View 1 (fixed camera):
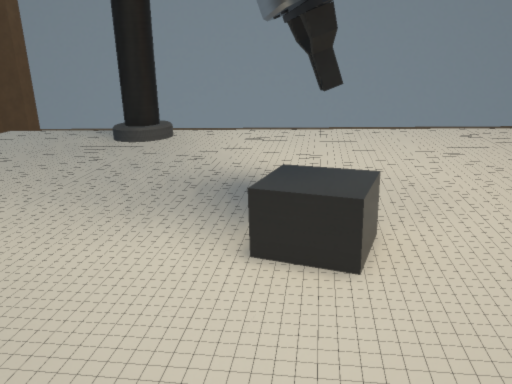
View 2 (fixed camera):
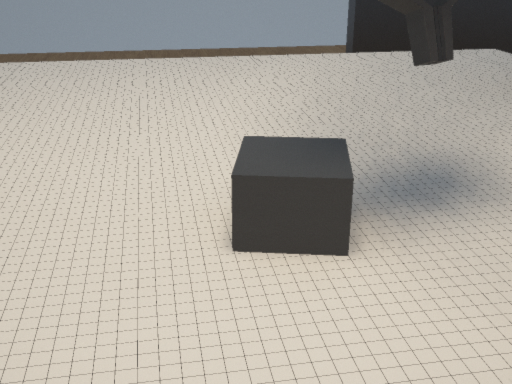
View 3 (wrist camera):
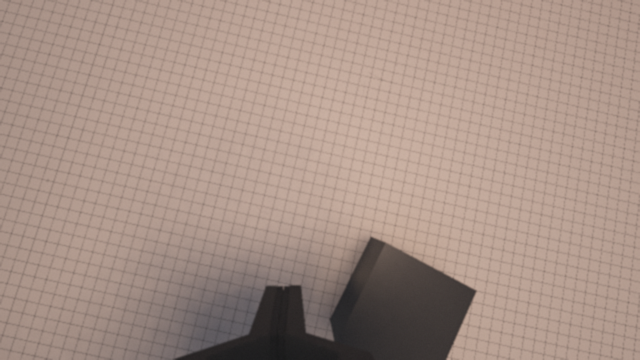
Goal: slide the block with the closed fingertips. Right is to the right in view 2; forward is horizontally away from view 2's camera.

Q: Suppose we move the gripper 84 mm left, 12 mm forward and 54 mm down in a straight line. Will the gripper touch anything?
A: Yes
